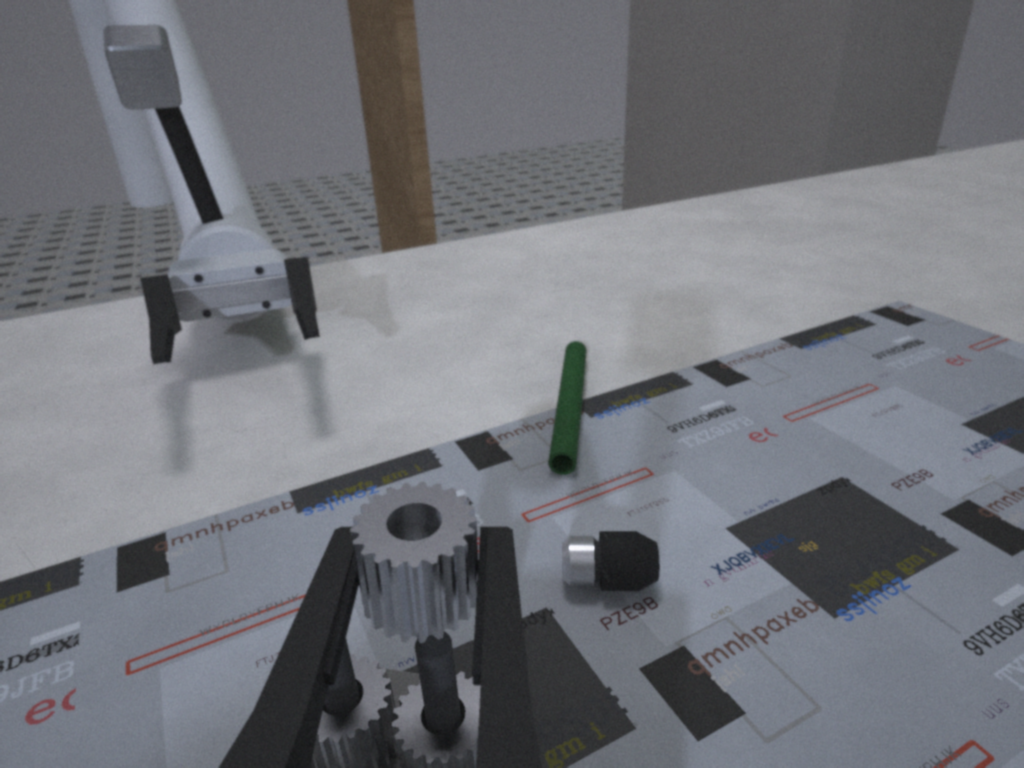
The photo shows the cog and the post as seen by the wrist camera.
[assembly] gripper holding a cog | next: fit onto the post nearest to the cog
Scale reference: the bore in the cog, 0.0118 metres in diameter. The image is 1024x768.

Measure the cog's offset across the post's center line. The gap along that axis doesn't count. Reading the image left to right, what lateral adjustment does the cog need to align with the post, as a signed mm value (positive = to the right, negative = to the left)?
+1.1 mm
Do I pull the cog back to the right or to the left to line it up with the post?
right
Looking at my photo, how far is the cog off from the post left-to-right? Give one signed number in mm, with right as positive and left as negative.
-1.1 mm
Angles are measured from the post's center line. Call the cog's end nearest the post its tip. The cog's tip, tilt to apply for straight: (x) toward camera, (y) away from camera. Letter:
x
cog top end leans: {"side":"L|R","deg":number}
{"side":"R","deg":2.0}
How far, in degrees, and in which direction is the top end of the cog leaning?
2.0° to the right
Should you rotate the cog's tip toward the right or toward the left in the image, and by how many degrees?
Toward the right, 2.0°
